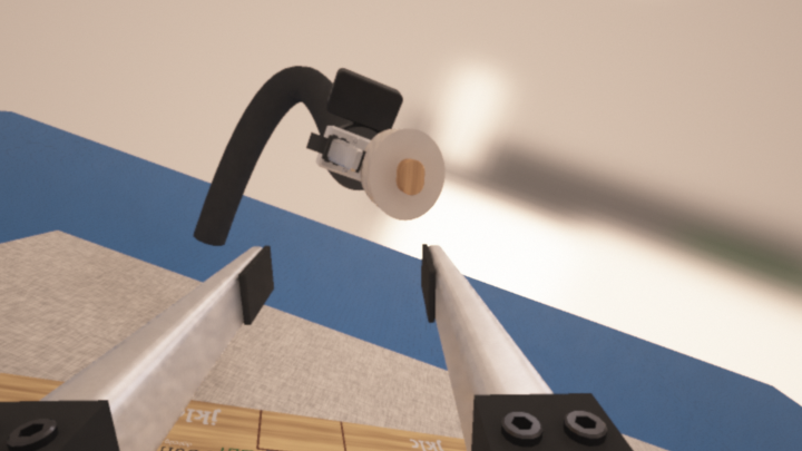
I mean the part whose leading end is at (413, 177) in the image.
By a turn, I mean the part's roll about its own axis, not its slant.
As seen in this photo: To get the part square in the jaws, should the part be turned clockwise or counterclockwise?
Clockwise
